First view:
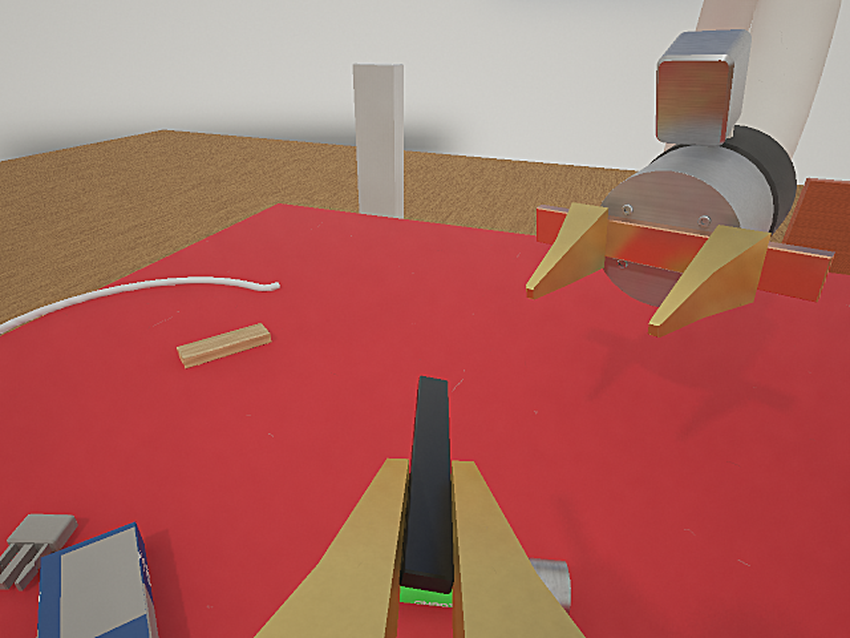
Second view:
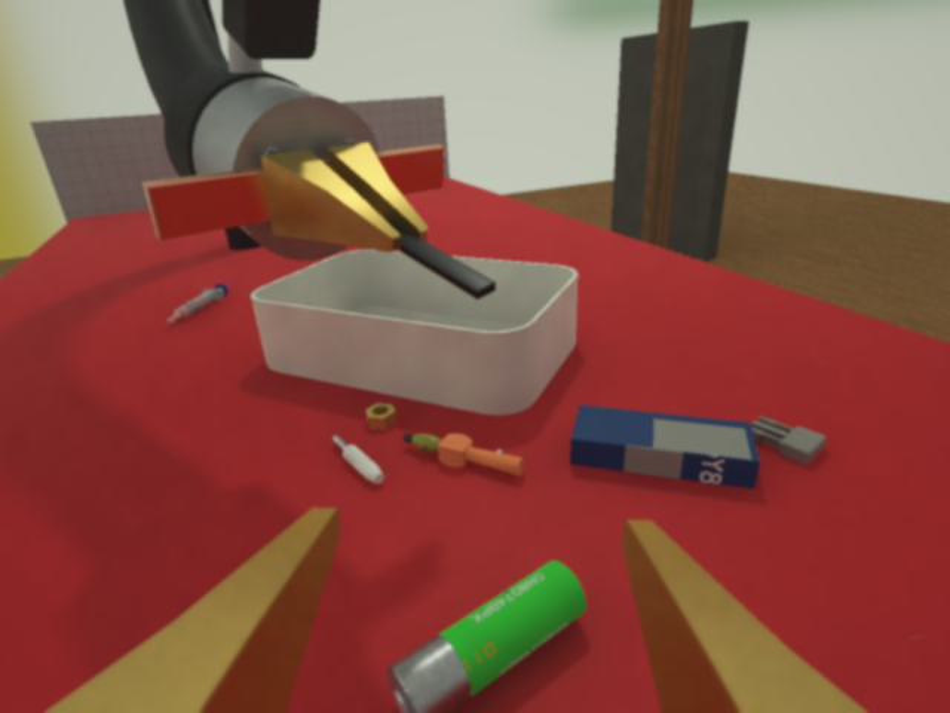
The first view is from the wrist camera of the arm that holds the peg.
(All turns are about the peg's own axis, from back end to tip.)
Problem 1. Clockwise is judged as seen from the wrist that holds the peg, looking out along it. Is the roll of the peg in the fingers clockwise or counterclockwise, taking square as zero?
clockwise

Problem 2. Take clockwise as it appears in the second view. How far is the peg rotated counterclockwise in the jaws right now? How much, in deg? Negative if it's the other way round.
10

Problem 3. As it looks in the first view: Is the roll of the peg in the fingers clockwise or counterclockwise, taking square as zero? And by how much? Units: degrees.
10 degrees clockwise
